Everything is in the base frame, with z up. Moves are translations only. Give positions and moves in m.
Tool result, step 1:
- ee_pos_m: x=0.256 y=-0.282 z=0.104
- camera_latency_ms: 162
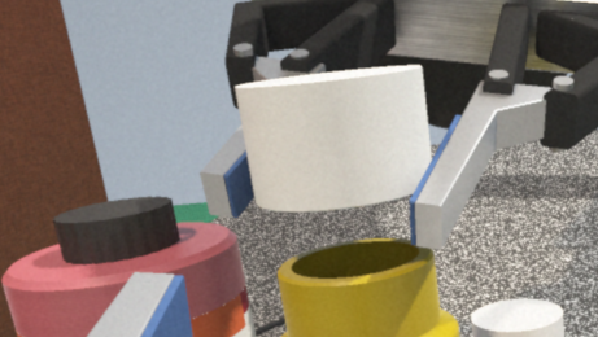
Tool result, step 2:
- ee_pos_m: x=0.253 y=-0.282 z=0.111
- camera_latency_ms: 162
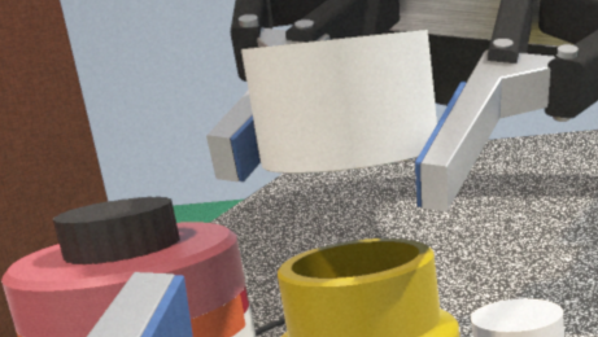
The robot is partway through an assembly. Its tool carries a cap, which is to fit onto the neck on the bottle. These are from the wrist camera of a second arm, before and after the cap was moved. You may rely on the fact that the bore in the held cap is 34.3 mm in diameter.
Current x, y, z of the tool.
x=0.253 y=-0.282 z=0.111
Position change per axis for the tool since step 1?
x=-0.003 y=0.000 z=0.007
